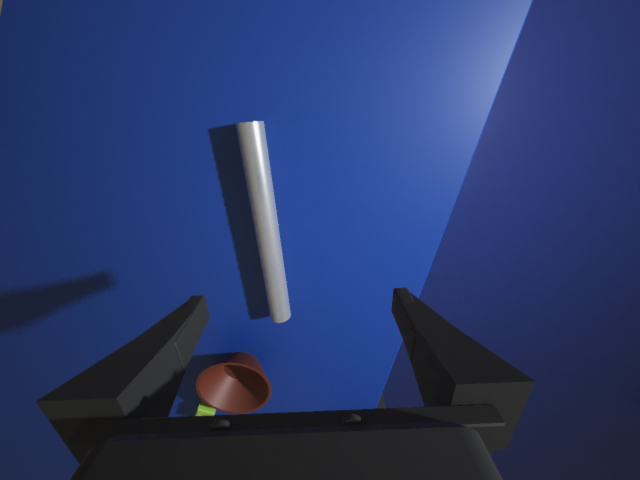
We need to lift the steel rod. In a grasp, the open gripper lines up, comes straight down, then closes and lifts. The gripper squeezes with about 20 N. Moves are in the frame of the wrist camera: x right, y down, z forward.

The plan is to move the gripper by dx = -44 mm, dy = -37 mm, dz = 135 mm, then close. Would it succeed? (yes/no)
yes

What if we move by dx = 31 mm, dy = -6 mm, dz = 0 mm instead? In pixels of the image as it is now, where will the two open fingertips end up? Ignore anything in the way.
(271, 294) and (454, 287)

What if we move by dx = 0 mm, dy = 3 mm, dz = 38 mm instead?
(233, 296) and (375, 291)
